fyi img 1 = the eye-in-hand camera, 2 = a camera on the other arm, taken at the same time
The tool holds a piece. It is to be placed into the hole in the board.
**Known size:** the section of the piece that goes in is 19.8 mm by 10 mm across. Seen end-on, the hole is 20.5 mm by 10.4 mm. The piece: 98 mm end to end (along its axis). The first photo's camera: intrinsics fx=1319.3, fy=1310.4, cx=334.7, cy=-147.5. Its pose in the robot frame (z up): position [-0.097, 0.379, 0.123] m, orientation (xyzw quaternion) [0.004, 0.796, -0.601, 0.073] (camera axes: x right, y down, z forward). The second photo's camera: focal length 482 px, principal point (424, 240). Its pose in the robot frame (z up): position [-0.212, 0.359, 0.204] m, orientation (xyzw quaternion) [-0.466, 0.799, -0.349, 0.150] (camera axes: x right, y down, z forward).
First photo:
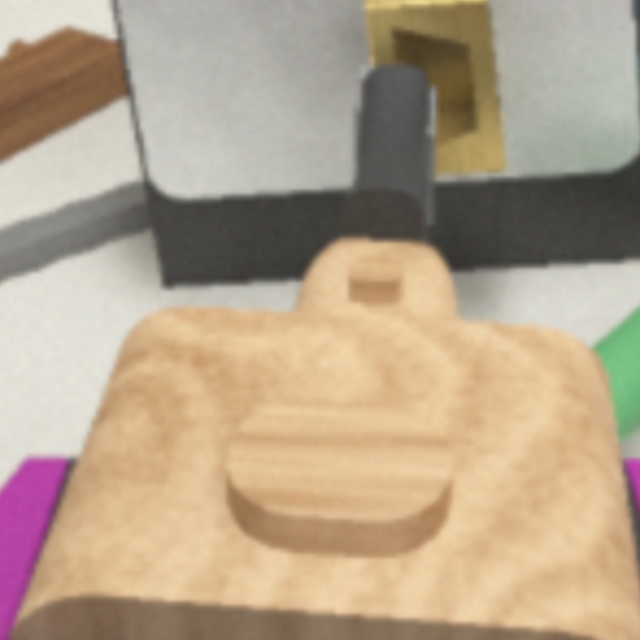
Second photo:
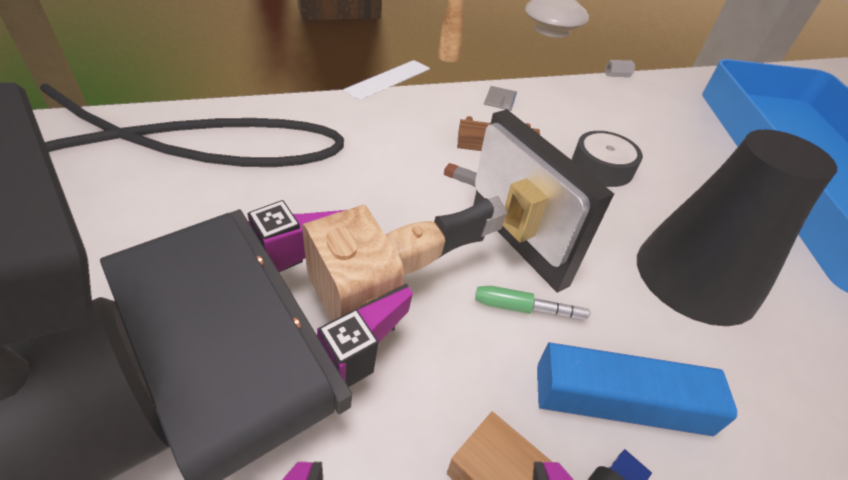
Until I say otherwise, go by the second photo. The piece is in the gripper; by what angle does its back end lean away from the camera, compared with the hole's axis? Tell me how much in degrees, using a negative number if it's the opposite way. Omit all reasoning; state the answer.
1
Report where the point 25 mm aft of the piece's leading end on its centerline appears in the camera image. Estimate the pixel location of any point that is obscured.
(459, 229)
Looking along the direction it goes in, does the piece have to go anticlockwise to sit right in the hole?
Yes
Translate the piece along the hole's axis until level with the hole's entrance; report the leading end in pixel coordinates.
(507, 211)
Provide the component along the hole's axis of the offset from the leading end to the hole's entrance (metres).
0.0054
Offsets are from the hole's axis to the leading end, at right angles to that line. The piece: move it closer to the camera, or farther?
Closer
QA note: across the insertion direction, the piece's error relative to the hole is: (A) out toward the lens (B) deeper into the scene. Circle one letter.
B
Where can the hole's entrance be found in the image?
(514, 214)
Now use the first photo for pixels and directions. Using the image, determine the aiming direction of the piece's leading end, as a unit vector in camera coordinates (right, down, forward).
[0.09, -0.30, 0.95]
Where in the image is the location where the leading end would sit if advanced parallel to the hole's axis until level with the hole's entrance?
(400, 109)
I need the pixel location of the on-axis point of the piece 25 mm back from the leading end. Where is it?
(388, 232)
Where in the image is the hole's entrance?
(436, 90)
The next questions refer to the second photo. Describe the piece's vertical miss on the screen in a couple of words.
Too far up
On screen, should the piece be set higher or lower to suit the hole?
lower
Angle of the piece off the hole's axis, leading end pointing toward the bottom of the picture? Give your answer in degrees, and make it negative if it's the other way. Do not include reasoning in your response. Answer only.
0
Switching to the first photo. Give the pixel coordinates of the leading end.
(399, 128)
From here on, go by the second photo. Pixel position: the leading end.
(499, 214)
